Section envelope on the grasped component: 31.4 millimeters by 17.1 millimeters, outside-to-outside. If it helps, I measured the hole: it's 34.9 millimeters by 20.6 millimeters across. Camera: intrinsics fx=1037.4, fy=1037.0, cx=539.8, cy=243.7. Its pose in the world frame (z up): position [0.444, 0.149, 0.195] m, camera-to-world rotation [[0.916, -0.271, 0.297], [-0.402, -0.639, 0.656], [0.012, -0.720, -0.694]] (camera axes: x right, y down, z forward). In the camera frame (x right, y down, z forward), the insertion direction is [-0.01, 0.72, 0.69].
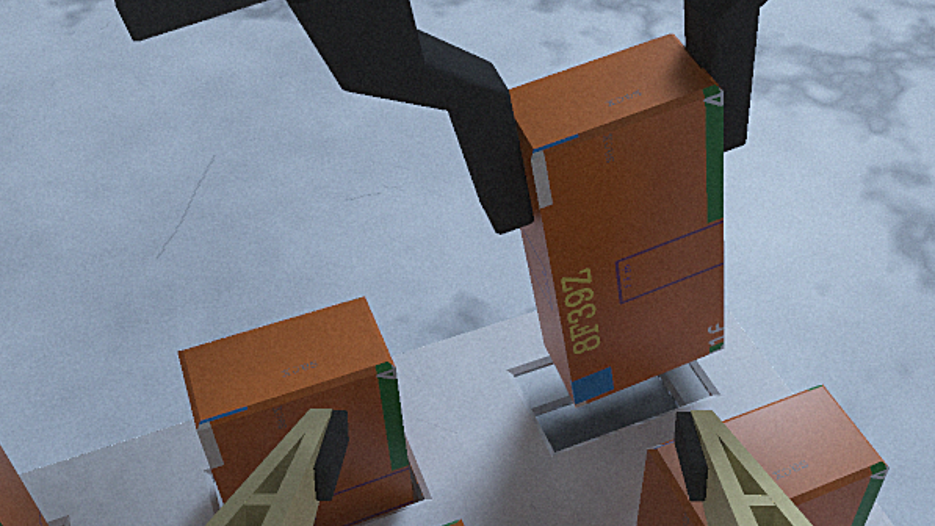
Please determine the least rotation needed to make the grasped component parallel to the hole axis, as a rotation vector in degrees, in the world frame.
[1, 9, 0]
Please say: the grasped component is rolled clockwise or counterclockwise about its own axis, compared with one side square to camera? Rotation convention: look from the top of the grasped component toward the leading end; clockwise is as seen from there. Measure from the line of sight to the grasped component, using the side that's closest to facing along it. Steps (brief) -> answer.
Across its leading end, its midline runs from (564, 376) to (699, 323)
Square to the camera, that would run from (559, 356) to (707, 342)
So it's rolled about 20° counterclockwise
So: Counterclockwise
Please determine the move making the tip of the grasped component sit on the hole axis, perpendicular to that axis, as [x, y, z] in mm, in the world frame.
[-4.4, -0.7, 0.0]
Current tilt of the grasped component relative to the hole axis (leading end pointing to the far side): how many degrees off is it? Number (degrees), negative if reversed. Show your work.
If it were straight, the grasped component would be seen about 41° from end-on
It's seen about 37° from end-on
Its top leans 41 - 37 = 4° to the near side, so its leading end points to the far side
So: 4
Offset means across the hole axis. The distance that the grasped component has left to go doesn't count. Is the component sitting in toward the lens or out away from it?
out
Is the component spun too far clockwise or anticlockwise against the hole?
clockwise
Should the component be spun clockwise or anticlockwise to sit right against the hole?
anticlockwise
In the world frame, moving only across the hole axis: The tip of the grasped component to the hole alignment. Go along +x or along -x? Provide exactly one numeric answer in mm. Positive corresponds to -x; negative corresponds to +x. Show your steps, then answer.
Move right ≈ -3.4 mm, along [0.85, -0.52, 0.00]
Move to the far side ≈ -2.9 mm, along [0.52, 0.85, 0.00]
x: -3.4 × 0.85 + -2.9 × 0.52 = -4.4 mm
So: 4.4
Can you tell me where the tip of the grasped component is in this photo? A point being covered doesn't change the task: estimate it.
(632, 349)
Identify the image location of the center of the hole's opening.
(612, 382)
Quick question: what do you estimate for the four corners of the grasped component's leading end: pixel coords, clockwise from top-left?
(550, 349), (682, 297), (717, 349), (579, 405)
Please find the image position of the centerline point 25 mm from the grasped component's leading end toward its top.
(624, 266)
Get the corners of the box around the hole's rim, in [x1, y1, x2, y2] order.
[513, 322, 713, 449]
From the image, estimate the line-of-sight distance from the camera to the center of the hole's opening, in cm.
21.2 cm
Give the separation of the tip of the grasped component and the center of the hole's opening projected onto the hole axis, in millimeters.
7.4 mm
